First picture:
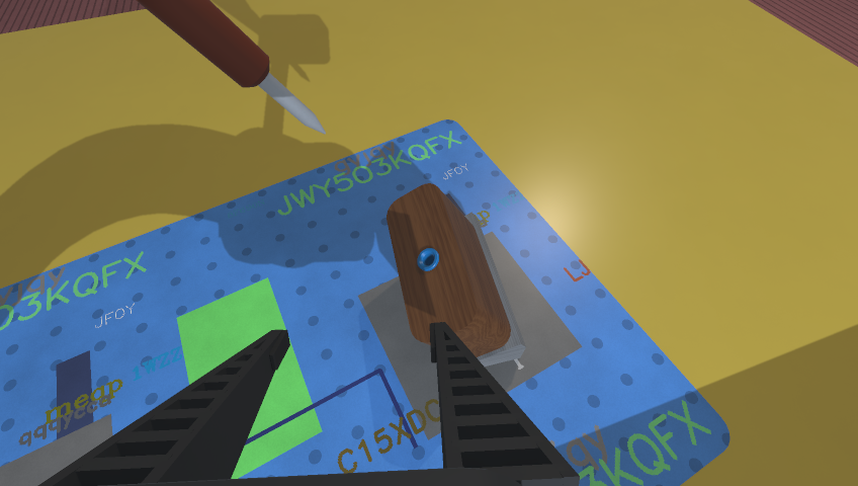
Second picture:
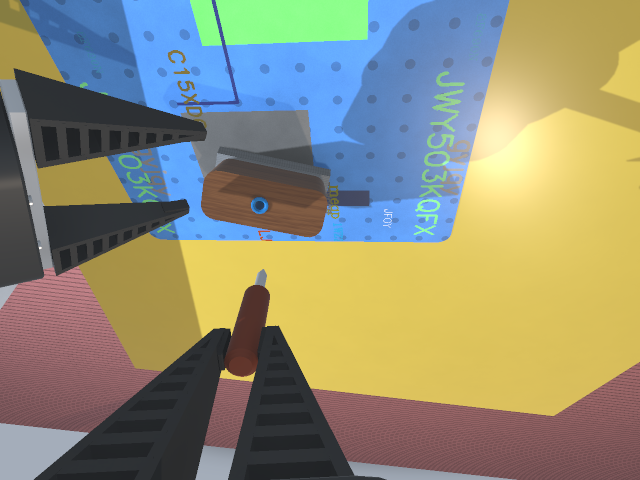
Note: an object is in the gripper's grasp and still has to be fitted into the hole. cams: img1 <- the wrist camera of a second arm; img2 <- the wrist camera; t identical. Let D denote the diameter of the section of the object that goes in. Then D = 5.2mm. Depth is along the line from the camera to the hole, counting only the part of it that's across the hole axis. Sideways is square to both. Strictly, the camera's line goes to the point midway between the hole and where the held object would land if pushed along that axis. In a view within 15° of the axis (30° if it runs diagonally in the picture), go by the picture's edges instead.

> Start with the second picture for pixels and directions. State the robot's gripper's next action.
Shift the object 0.0139 m to the left and 0.0072 m nearer to the camera. Then push it straight in.
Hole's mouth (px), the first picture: [427, 258]
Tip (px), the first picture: [325, 133]
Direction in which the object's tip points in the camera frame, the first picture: [0.48, 0.39, 0.78]
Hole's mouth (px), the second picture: [259, 205]
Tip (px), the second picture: [263, 269]
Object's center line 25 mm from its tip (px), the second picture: [258, 291]
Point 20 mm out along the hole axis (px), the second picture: [256, 213]
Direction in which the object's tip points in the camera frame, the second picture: [-0.03, -0.35, 0.94]
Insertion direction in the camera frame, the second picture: [-0.03, -0.35, 0.93]
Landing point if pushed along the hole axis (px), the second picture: [275, 220]
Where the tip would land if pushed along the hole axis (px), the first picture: [435, 231]
